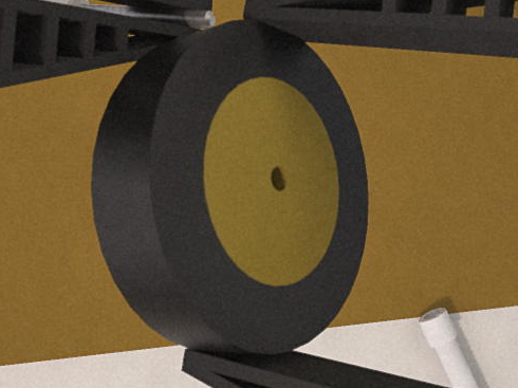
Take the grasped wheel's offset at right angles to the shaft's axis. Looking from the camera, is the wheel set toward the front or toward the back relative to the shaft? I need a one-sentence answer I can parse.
It is set toward the front.
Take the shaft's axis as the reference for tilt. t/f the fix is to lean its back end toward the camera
false
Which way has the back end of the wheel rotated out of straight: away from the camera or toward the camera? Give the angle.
Toward the camera, 15°
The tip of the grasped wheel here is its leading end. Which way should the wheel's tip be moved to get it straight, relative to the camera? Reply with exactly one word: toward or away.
toward
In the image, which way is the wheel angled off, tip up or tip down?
Tip down
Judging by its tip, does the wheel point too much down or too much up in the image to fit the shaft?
down
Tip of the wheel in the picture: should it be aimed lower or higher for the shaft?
higher
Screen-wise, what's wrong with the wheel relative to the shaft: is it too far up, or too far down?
It's too far down on the screen.
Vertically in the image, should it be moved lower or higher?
Higher
